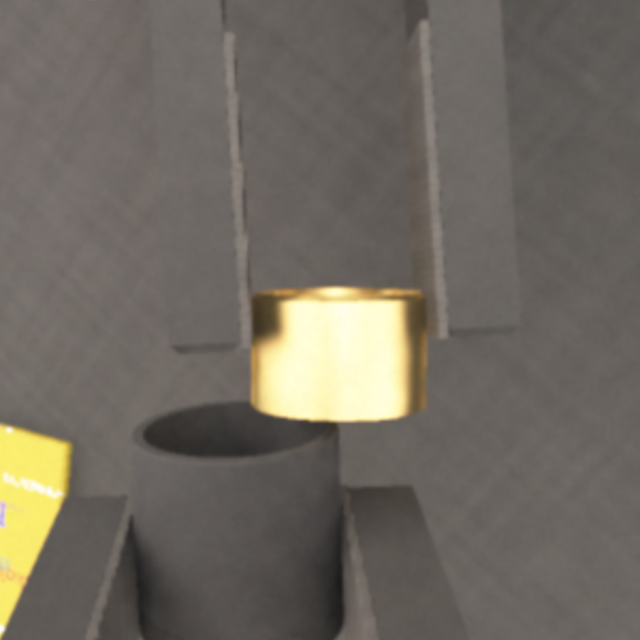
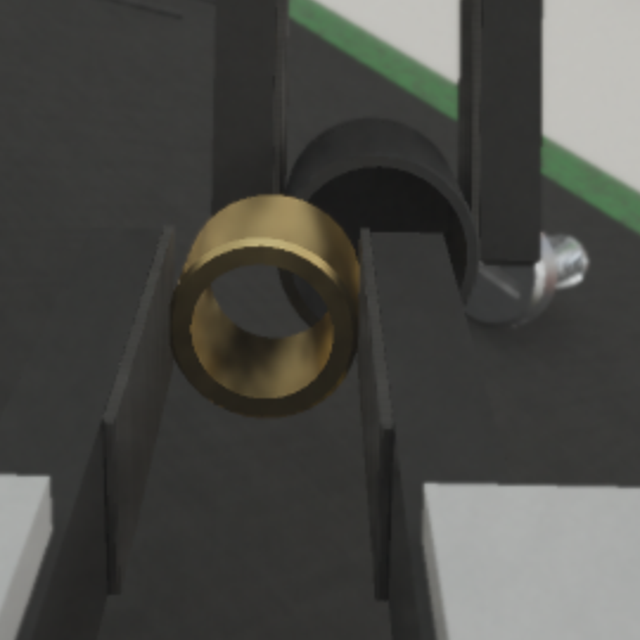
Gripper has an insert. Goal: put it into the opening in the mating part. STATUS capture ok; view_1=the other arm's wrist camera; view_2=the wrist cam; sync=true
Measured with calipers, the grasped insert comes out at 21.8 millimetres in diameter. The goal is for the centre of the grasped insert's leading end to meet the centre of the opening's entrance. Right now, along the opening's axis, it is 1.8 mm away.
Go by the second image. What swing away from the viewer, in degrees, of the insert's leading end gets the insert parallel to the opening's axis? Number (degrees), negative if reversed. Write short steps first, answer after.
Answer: Leading end at (273, 278)
10 mm back along its center line: (265, 315)
If it were straight, that would be at (268, 306)
The difference has a component of 8.7 px away from the viewer
At about 8.44 px/mm, that's 8.7 / 8.44 = 1.0 mm
Its rear end leans asin(1.0 / 10) = 6° that way, so its leading end points toward the viewer
So: 6

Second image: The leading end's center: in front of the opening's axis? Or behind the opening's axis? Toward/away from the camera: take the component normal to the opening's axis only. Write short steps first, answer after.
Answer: The second image: leading end at (273, 278), opening at (378, 254)
The first image: leading end at (338, 403), opening at (234, 428)
Let g be the gap along the axis, d the offset away from the second image's camera, and s the offset to the right in the second image
s ≈ -13.2 mm
In the second image it looks 1.4 mm out along the axis: 0.3 g + 0.94 d + 0.15 s = 1.4
In the first image it looks 2.4 mm out along the axis: 0.96 g + 0.29 d + 0.02 s = 2.4
Solving: g = 1.9 mm, d = 3.0 mm
So: behind

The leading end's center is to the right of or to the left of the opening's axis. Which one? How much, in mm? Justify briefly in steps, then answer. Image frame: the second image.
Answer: Leading end at (273, 278), opening at (378, 254)
Gap along the axis ≈ 1.8 mm
Pushed straight in, it lands at (274, 273)
Its miss has a component of 103.3 px to the left
Scale that way ≈ 7.85 px/mm
Offset = 103.3 / 7.85 = 13.2 mm
So: left, 13.2 mm

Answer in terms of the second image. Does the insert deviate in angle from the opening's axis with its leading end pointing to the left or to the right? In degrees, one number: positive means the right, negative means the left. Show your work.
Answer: Leading end at (273, 278)
10 mm back along its center line: (265, 315)
If it were straight, that would be at (268, 306)
The difference has a component of 2.6 px to the left
At about 8.57 px/mm, that's 2.6 / 8.57 = 0.3 mm
Its rear end leans asin(0.3 / 10) = 2° that way, so its leading end points to the right
So: 2
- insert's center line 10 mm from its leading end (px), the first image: (338, 325)
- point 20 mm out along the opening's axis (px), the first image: (227, 268)
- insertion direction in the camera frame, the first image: [0.04, 0.99, 0.14]
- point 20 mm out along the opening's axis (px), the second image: (385, 312)
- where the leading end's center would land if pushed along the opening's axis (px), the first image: (338, 417)
